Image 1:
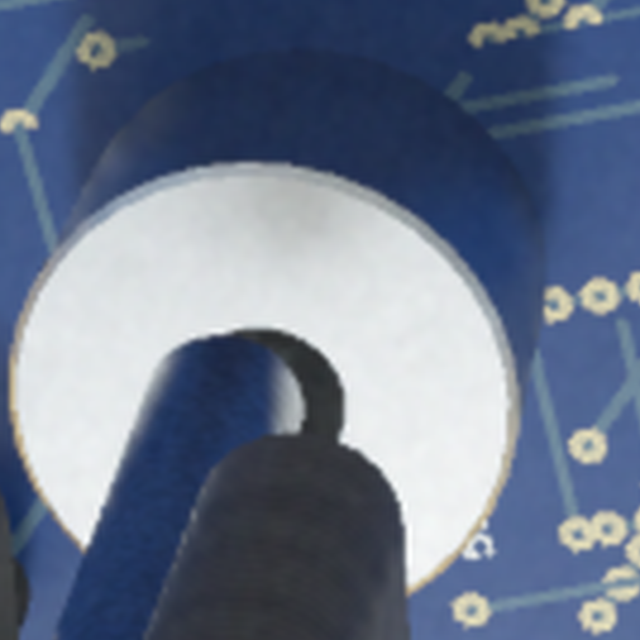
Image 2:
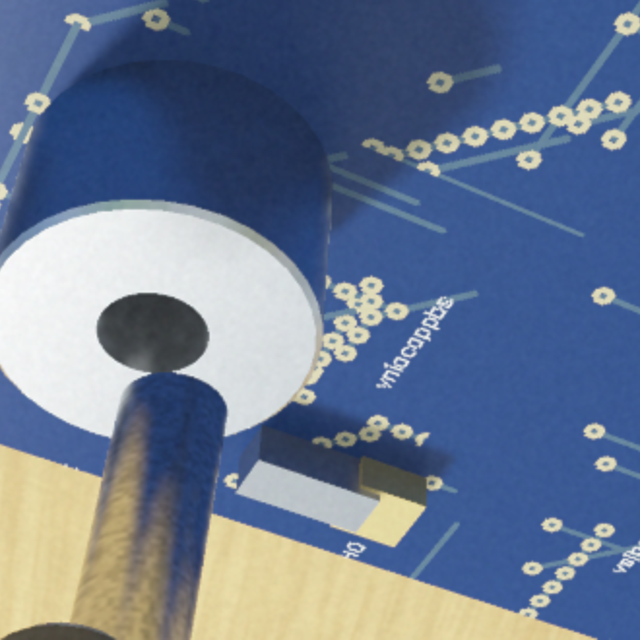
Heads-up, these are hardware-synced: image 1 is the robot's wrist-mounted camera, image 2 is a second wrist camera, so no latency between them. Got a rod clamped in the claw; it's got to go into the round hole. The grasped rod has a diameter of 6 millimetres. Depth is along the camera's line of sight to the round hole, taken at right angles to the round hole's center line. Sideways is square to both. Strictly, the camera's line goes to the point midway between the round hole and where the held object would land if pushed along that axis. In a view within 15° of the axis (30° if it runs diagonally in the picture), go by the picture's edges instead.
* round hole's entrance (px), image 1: (262, 404)
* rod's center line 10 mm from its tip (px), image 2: (144, 558)
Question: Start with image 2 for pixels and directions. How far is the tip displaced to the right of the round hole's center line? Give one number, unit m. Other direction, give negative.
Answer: +0.0019
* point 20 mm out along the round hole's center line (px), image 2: (104, 605)
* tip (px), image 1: (224, 405)
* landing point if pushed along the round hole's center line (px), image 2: (191, 297)
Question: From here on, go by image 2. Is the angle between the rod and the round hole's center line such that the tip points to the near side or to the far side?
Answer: near side
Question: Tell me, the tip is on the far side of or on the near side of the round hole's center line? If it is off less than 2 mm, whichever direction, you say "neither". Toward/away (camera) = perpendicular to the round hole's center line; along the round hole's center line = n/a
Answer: near side
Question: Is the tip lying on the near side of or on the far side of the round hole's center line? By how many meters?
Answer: 0.0035 m to the near side
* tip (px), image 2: (173, 408)
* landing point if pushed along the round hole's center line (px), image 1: (259, 313)
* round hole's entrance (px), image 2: (152, 333)
